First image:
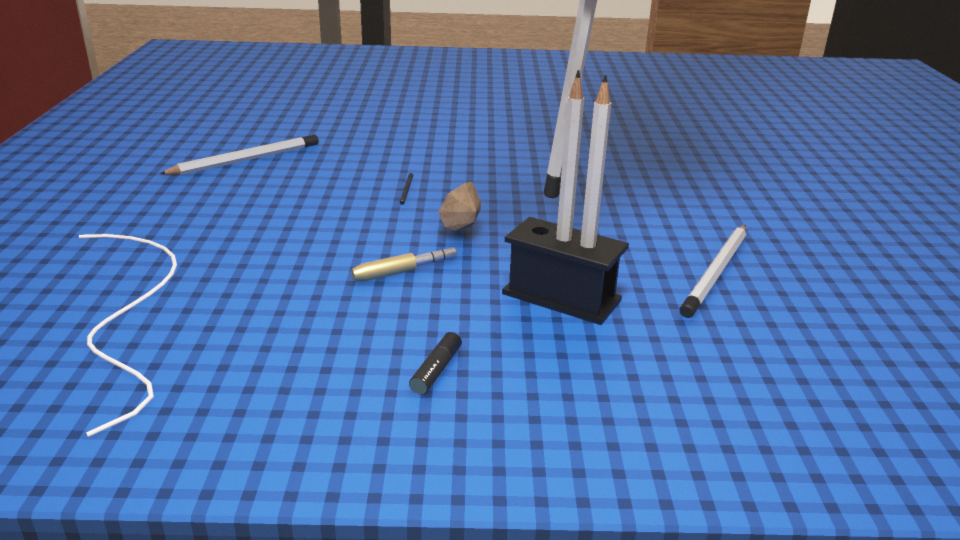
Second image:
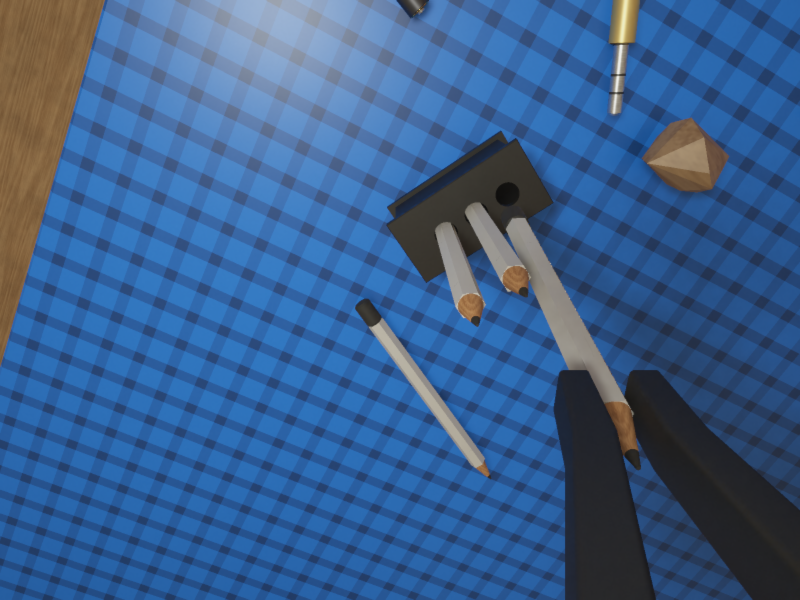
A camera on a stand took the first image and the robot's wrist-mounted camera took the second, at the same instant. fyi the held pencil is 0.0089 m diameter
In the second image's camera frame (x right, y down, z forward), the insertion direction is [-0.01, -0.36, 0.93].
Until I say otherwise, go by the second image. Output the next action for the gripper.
Swing the held pencil's tail end 7 degrees up in the image, pivoting on its leading end. Shift the held pencil 2.3 mm right and 3.8 mm up in the image. Then push it straight in.
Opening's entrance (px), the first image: [540, 230]
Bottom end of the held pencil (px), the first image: [550, 195]
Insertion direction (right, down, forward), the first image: [-0.03, 0.87, 0.50]
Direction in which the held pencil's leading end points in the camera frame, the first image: [-0.14, 0.88, 0.45]
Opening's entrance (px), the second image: [507, 194]
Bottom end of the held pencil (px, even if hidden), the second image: [511, 215]
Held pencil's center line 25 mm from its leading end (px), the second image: [524, 240]
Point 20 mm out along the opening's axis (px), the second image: [517, 204]
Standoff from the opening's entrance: 22.7 mm
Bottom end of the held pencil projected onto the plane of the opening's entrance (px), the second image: [501, 203]
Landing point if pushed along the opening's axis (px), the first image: [548, 231]
